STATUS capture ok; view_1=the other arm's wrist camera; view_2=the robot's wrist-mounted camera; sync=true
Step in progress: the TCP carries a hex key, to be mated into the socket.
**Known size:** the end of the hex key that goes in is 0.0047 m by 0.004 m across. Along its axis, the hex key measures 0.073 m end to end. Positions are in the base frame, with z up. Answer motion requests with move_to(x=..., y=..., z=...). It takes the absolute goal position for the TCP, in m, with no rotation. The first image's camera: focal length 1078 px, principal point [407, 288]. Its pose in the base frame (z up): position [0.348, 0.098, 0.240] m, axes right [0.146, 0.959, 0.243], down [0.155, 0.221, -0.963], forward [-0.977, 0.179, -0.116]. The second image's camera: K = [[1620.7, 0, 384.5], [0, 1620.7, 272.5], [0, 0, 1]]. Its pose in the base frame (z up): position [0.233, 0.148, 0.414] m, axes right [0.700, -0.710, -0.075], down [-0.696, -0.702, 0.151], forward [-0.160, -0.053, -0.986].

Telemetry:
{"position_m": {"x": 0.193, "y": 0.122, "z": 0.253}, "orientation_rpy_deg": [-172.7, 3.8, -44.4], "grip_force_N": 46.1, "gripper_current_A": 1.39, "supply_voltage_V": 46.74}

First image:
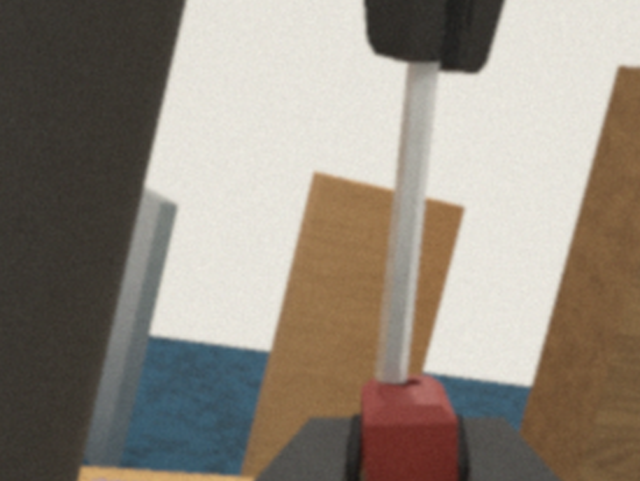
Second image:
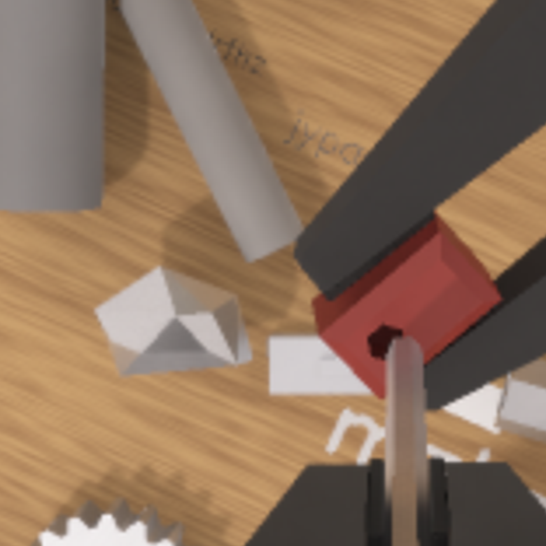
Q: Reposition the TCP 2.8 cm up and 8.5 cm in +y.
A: move_to(x=0.193, y=0.207, z=0.281)
